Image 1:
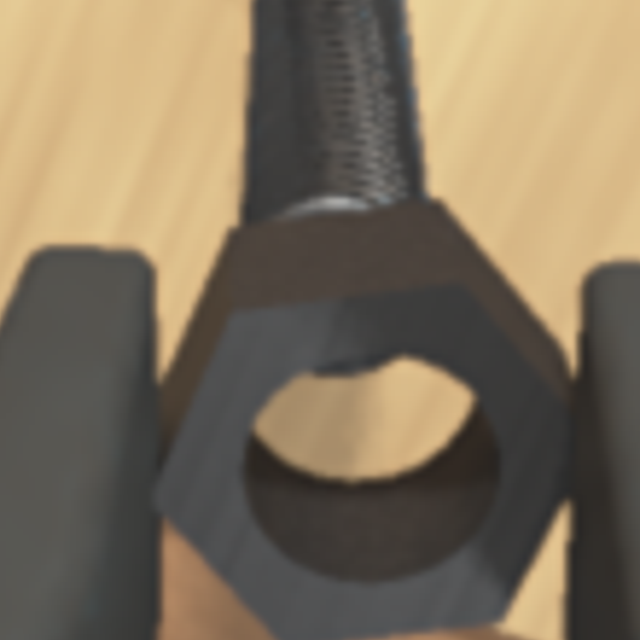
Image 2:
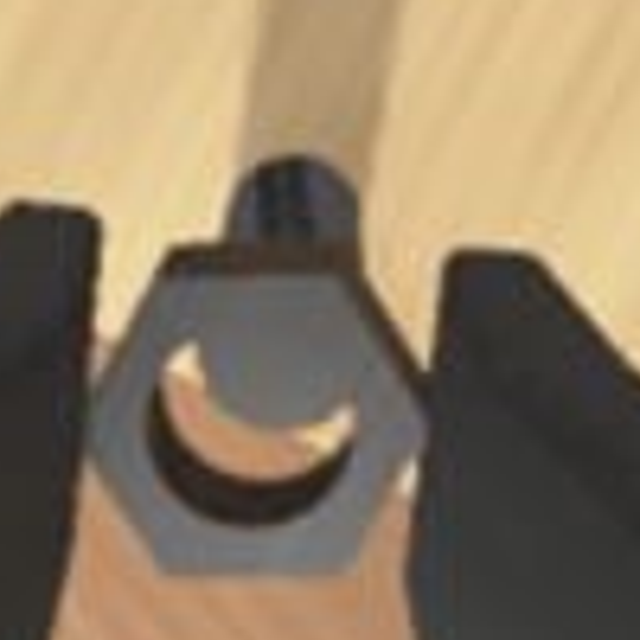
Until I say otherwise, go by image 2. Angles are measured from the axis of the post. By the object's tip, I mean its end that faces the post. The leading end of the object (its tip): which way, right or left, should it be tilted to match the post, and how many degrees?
Left, 3°

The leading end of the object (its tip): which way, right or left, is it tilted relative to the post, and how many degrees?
Right, 3°

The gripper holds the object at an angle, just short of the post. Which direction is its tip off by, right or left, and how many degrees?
Right, 3 degrees

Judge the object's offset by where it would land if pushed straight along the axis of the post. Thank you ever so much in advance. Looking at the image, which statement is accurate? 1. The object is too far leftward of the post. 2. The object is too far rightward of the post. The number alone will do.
1

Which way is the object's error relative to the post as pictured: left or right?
Left
